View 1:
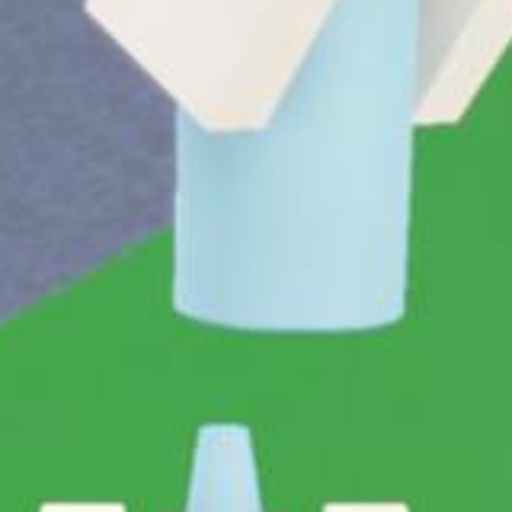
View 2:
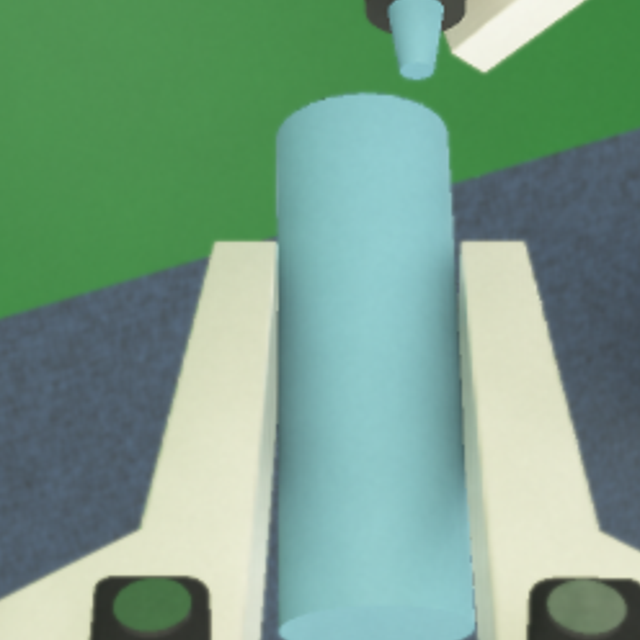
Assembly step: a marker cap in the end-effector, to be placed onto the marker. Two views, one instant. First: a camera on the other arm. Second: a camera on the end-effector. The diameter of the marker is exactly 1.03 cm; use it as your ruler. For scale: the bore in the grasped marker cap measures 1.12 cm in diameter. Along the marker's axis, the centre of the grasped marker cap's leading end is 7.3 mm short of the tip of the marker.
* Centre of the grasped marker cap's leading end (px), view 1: (288, 311)
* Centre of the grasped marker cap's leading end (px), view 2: (361, 136)
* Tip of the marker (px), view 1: (223, 429)
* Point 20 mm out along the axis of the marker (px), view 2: (421, 274)

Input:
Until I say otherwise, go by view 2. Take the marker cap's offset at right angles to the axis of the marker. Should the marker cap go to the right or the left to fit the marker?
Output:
It should go to the right.
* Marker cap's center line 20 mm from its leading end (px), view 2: (368, 344)
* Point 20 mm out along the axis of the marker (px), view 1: (223, 116)
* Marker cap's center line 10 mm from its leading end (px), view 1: (294, 158)

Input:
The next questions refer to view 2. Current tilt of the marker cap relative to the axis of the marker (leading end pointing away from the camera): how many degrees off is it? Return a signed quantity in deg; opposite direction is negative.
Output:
3

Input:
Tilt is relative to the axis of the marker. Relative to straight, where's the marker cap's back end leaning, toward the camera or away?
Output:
It's leaning toward the camera.
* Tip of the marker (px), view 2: (416, 70)
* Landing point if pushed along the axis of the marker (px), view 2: (361, 64)

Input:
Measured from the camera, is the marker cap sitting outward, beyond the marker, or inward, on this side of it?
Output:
Inward

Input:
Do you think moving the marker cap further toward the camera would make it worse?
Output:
Yes
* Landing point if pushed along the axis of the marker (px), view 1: (287, 421)
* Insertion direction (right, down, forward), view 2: [0.00, -0.92, 0.38]

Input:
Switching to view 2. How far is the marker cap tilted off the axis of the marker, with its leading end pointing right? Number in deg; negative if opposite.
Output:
-1

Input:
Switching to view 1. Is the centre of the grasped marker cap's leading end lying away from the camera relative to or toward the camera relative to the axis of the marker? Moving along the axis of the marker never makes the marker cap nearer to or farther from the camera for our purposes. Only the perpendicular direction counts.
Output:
Away

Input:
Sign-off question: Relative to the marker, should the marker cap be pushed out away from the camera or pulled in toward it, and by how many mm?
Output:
In toward the camera, 3.0 mm

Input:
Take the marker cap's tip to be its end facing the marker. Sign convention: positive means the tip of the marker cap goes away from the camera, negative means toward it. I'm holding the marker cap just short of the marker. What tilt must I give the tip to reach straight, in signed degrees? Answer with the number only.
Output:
-3

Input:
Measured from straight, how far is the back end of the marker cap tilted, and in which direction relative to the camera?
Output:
3°, toward the camera
